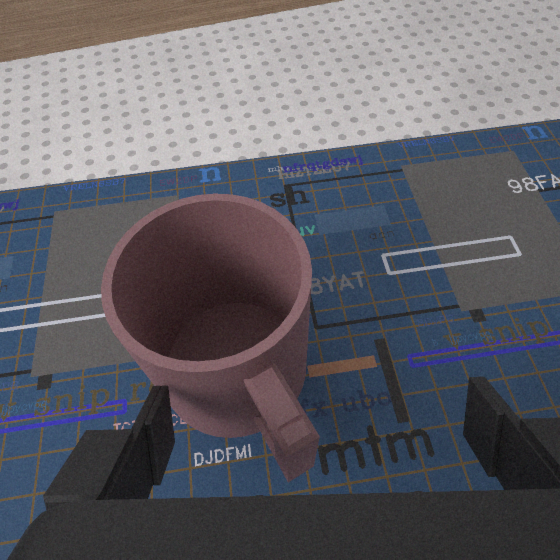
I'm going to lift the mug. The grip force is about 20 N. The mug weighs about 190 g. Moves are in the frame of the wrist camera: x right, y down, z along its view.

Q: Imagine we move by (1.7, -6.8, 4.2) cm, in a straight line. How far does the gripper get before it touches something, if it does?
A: About 0.1 cm

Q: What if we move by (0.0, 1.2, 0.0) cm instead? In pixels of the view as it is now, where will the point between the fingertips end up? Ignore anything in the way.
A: (318, 445)

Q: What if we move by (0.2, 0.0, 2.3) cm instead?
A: (318, 393)
